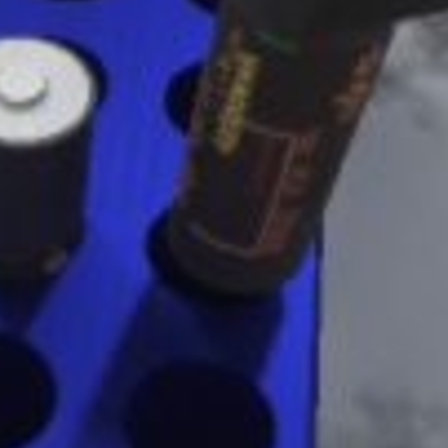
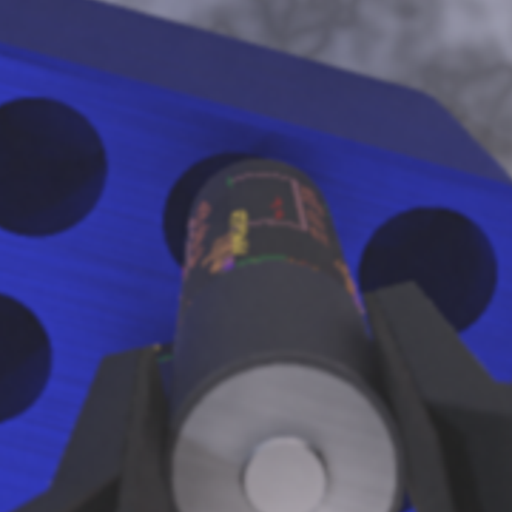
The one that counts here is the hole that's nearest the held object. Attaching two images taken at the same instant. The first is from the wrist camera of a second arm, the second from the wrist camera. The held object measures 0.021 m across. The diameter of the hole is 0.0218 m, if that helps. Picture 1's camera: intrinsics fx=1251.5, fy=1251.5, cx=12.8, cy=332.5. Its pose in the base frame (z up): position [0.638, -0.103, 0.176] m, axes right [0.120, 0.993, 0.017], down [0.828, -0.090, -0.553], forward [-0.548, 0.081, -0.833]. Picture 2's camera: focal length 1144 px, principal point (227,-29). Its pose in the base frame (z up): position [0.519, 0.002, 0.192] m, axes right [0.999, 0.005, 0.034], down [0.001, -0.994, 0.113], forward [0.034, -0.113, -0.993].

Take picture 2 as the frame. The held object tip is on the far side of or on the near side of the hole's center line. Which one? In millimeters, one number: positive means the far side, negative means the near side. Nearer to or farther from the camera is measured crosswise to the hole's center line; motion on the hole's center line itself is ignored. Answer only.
-0.7

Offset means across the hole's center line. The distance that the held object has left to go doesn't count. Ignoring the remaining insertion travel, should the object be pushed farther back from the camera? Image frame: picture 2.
Yes.

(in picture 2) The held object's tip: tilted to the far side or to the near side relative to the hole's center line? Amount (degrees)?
3 degrees to the far side

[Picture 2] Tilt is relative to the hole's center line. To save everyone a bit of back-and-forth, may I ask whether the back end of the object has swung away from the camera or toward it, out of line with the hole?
Toward

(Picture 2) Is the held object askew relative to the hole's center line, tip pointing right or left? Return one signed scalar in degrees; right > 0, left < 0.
2
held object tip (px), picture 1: (236,239)
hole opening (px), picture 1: (215,250)
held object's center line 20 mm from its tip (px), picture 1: (266,143)
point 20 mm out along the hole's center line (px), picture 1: (237,163)
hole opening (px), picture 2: (233,221)
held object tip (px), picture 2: (260,229)
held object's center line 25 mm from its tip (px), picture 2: (266,288)
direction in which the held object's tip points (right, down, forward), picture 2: [0.00, -0.07, 1.00]
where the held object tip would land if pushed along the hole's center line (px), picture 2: (257,213)
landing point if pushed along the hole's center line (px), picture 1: (228,268)

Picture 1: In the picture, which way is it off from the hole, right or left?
right

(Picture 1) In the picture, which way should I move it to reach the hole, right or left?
left
